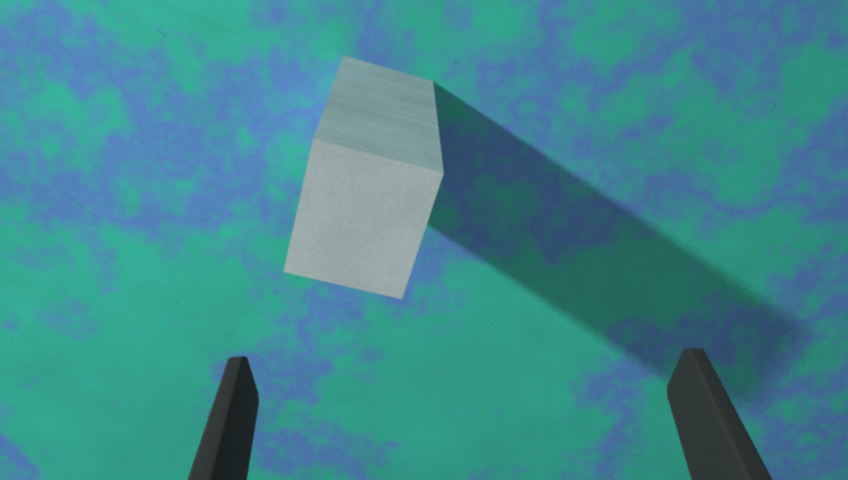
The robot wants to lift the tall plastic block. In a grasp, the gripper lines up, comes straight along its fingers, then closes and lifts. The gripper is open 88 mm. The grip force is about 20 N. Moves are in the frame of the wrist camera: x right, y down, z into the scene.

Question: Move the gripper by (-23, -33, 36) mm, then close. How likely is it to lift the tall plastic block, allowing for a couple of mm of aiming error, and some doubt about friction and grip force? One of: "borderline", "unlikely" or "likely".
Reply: unlikely

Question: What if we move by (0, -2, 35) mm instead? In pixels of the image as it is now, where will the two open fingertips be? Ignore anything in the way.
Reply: (287, 340) and (624, 334)

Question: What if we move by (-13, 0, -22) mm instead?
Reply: (147, 401) and (648, 392)

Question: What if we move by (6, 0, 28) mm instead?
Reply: (305, 352) and (654, 346)
